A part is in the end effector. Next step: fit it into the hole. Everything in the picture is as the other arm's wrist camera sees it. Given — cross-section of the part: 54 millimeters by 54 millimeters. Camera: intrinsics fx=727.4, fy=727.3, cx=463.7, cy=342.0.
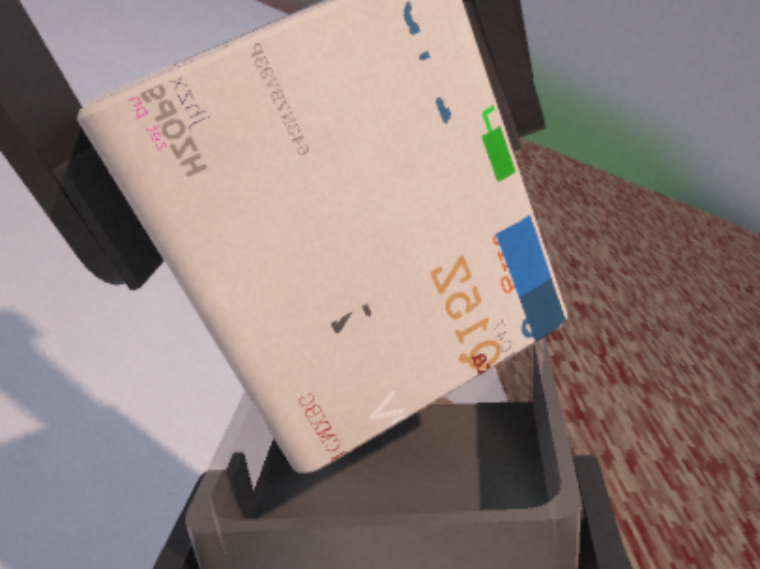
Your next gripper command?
Tilt the part's tail end 18° right, pivoting on its leading end. Turn it 25° clockwise, as seen from its tail end. Move the part 7.4 mm closer to the camera. Then guide it straight in.
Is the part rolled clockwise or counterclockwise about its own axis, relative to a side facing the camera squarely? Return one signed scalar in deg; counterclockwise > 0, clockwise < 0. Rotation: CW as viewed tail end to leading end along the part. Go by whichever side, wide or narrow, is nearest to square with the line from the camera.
9
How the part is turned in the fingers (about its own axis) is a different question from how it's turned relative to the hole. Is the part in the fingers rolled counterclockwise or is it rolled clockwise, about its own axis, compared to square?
counterclockwise
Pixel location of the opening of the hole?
(395, 410)
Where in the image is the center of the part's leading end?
(393, 346)
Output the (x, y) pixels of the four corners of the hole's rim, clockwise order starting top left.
(278, 344), (532, 333), (566, 507), (198, 521)
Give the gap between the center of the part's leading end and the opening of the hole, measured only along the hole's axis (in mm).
10.3
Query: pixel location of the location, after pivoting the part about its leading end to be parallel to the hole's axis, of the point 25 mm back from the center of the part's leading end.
(380, 226)
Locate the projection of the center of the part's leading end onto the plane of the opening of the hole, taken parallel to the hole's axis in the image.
(397, 390)
